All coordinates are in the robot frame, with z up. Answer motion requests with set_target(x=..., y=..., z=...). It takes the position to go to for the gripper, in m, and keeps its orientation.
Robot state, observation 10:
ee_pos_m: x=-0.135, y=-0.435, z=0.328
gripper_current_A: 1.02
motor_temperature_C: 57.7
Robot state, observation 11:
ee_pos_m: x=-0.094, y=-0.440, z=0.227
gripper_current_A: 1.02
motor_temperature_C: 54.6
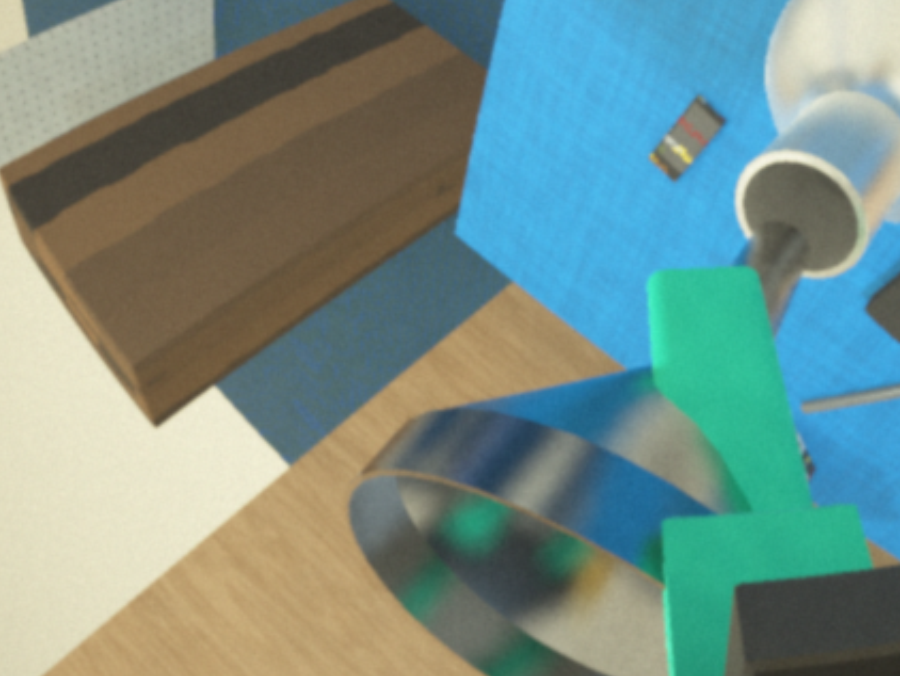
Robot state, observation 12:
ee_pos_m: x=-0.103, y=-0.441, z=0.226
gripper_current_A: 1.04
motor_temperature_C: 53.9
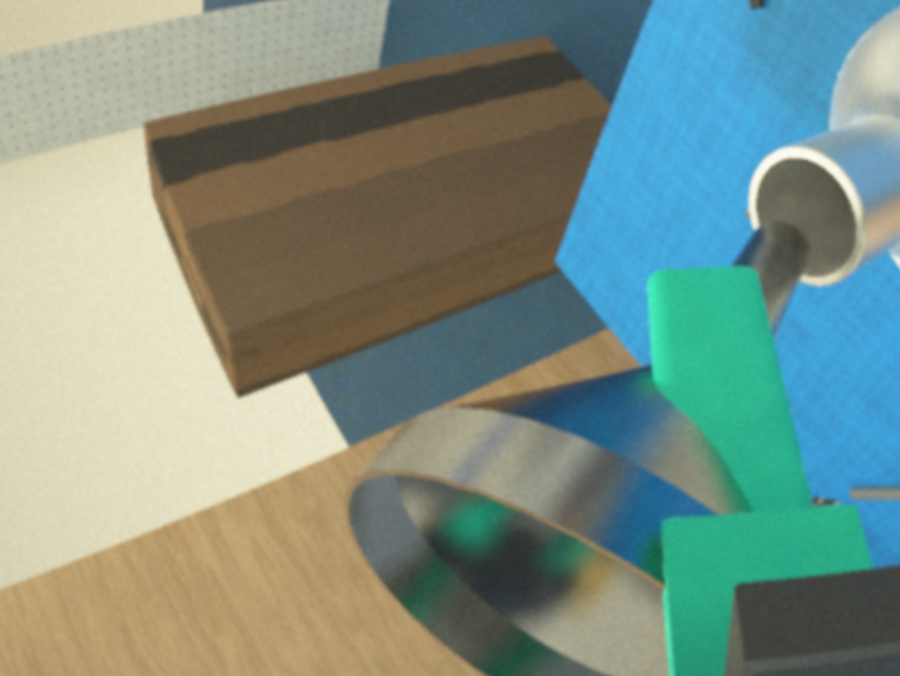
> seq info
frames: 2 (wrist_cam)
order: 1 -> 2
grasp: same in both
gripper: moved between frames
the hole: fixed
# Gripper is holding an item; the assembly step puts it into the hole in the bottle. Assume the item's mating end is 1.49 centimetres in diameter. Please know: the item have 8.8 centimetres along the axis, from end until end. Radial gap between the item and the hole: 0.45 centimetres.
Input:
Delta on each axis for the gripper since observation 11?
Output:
x=-0.009, y=-0.001, z=-0.001
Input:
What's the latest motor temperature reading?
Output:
53.9 C
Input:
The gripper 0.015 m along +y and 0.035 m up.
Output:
set_target(x=-0.103, y=-0.426, z=0.261)
